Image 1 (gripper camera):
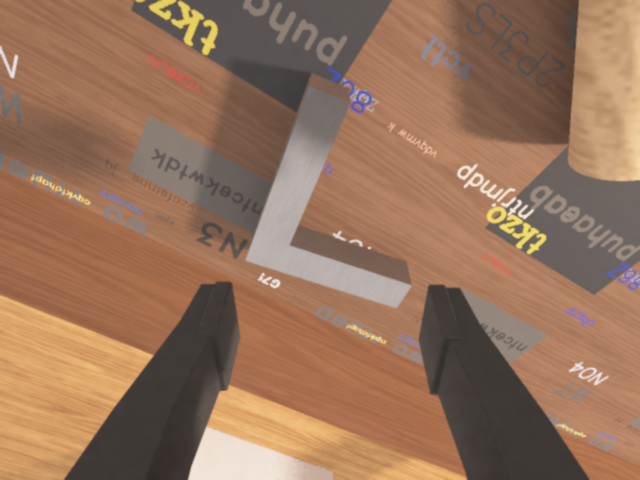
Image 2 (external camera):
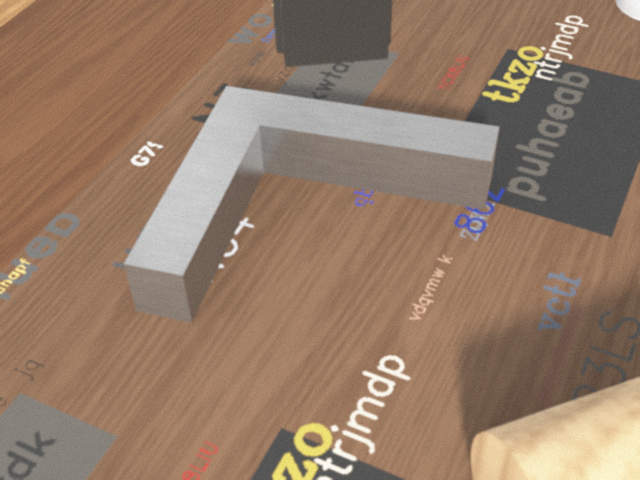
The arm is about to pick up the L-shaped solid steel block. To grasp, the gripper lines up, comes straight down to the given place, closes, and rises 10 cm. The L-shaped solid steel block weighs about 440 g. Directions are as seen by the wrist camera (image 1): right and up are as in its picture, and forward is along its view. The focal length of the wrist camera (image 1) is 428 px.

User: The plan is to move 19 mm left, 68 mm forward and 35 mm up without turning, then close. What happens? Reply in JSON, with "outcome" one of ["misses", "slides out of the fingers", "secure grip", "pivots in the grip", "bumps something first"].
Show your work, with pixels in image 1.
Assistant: Open fingertips: (224, 216) and (351, 218)
Their height above the table: 9 mm
Way in: clear.
The fingers overlap it by 11 mm from their tips.
Width at the pads: 28 mm
Once gripped, the pads press on it about 10° from head-on.
Weight: about 440 g
Center of mass: (316, 219), 18 mm horizontally from the middle of where it's gripped
The pads can hold that.
Answer: {"outcome": "secure grip"}

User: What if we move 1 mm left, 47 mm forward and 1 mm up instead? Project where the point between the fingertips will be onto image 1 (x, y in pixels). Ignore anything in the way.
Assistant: (325, 291)

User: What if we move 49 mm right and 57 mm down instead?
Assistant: (474, 479)

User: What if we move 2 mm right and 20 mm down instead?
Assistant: (334, 369)

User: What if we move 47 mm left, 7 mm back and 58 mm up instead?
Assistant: (183, 134)
